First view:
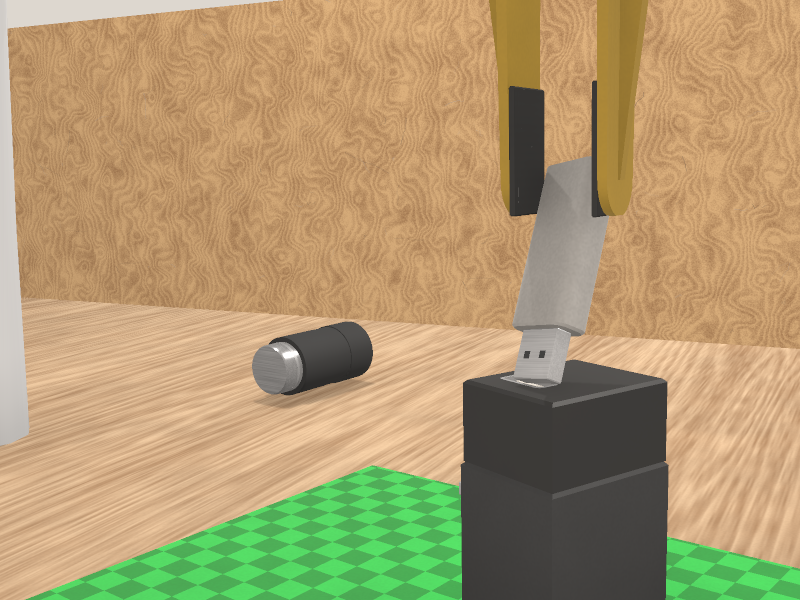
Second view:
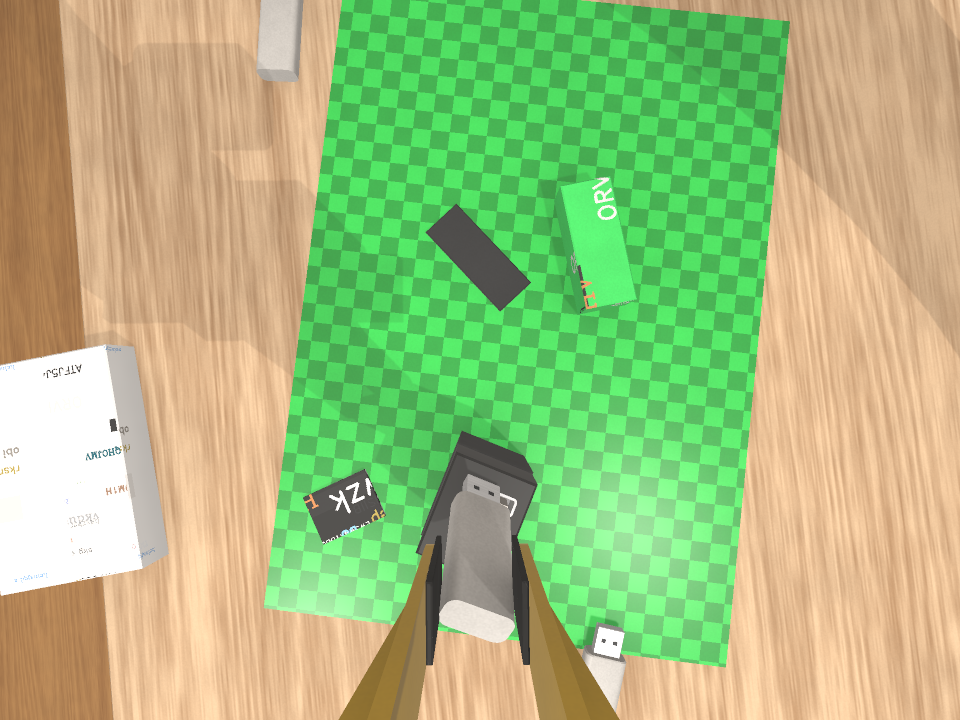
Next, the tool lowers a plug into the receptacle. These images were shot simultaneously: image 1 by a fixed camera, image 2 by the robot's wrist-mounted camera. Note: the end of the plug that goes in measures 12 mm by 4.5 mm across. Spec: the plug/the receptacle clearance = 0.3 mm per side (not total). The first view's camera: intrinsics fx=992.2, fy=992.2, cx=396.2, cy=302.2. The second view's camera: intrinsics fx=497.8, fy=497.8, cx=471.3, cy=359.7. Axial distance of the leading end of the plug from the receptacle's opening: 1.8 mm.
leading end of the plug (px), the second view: (481, 484)
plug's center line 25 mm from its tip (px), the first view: (558, 278)
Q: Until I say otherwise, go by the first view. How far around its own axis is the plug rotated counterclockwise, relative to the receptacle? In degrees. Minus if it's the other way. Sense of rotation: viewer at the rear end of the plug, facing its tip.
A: -4
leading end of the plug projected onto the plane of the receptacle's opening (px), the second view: (481, 483)
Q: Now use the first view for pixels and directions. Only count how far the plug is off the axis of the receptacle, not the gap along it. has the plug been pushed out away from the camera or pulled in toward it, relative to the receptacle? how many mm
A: pulled in toward the camera, 7.6 mm
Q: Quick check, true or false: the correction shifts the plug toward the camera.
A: False
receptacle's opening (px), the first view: (528, 381)
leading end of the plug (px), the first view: (536, 381)
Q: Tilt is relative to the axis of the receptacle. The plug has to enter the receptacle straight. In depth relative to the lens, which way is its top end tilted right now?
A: Away from the lens
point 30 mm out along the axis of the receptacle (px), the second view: (498, 527)
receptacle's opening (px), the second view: (495, 501)
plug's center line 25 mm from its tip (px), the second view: (479, 538)
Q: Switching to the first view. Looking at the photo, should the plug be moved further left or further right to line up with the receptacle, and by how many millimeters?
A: Further left, 1.8 mm
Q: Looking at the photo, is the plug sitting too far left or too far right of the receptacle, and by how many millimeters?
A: Too far right, 1.8 mm
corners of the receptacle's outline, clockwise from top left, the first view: (503, 378), (518, 375), (554, 384), (539, 387)
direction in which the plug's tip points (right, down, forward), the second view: [0.04, -0.40, 0.91]
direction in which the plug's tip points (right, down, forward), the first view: [-0.24, 0.95, -0.21]
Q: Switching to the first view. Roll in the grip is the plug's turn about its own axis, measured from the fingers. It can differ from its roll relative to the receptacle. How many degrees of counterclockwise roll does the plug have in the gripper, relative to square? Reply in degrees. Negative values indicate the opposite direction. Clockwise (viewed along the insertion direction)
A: -25
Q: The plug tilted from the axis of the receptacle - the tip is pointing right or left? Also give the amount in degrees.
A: 12 deg left
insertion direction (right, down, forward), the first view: [0.02, 0.99, 0.15]
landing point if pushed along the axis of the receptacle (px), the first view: (536, 389)
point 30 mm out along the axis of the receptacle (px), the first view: (528, 255)
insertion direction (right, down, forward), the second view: [0.02, 0.03, 1.00]
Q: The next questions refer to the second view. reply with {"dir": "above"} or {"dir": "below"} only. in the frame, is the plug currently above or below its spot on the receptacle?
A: {"dir": "above"}
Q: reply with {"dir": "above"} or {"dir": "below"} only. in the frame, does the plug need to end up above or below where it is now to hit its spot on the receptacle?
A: {"dir": "below"}
